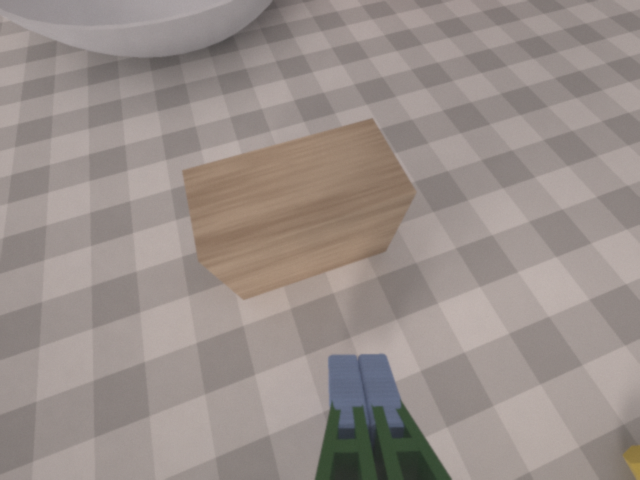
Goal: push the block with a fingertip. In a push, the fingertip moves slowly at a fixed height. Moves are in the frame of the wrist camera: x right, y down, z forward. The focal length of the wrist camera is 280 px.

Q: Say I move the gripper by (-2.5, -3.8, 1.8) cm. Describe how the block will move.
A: It slides, and turns clockwise by about 25° (seen from above).

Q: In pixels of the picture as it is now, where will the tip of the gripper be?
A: (283, 248)

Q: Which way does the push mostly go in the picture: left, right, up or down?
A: up
